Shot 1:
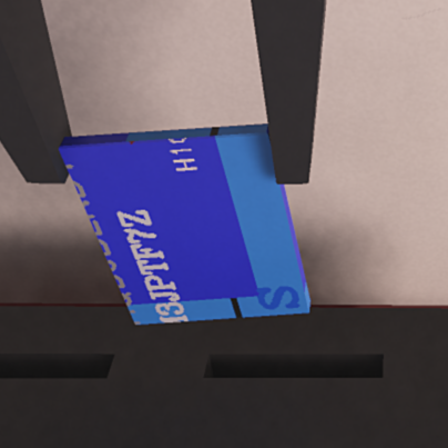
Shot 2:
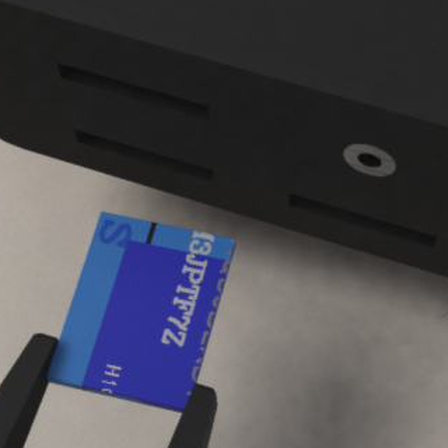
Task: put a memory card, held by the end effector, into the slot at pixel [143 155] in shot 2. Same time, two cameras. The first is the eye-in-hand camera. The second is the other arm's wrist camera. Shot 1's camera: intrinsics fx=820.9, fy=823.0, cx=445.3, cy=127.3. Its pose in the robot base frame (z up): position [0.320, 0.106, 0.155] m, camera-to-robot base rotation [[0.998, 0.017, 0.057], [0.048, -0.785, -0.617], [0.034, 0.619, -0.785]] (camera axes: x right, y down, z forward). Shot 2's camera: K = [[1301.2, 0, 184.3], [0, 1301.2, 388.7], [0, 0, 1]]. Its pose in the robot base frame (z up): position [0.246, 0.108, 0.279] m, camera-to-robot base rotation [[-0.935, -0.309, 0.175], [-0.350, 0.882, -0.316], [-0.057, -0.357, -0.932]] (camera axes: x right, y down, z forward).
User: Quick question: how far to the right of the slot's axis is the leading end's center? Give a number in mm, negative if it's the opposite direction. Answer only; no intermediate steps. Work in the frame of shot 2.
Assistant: 8.8
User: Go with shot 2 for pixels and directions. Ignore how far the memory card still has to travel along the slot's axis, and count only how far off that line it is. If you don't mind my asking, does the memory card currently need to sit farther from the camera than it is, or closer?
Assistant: farther
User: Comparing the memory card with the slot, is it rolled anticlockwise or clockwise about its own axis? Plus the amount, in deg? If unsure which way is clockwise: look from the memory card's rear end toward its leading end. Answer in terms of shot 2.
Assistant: 0.9° anticlockwise
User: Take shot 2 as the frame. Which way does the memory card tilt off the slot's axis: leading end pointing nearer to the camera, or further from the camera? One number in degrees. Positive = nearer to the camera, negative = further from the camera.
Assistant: -1.4
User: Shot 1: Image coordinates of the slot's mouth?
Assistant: (295, 365)
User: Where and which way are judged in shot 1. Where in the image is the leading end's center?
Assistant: (223, 313)
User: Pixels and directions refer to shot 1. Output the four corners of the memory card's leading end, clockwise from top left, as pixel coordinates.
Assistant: (139, 313), (310, 301), (309, 313), (135, 325)
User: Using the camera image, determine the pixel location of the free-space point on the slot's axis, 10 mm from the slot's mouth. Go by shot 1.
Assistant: (290, 322)
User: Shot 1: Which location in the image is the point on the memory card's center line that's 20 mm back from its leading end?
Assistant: (189, 209)
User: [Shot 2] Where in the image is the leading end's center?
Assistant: (168, 227)
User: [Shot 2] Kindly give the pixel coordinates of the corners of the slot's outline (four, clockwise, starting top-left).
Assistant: (73, 129), (213, 170), (213, 182), (77, 141)
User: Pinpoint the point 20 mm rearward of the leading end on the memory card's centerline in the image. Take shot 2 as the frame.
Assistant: (136, 331)
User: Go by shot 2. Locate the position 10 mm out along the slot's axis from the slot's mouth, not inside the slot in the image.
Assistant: (123, 203)
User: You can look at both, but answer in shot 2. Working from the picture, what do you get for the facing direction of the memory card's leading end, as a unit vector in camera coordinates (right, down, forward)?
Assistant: [0.26, -0.91, 0.33]
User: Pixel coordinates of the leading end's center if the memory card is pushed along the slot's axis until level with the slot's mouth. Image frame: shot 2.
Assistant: (192, 170)
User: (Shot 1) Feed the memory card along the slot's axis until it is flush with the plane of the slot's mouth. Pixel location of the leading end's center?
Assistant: (233, 364)
